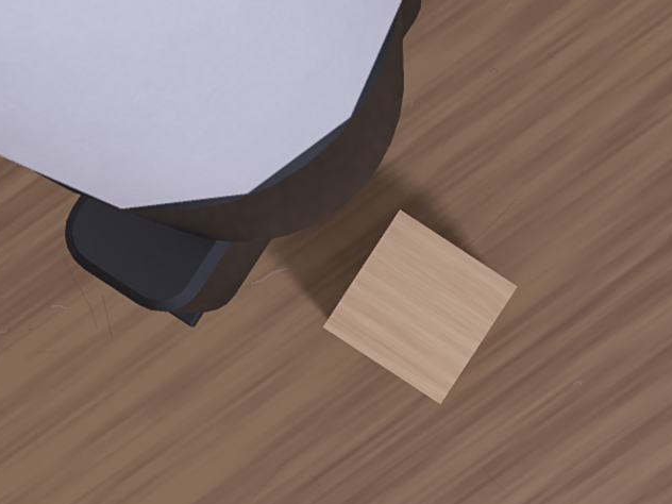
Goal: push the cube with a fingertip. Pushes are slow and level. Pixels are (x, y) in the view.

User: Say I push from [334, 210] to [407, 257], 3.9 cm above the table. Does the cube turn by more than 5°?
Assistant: Yes.

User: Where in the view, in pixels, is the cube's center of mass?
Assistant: [419, 307]
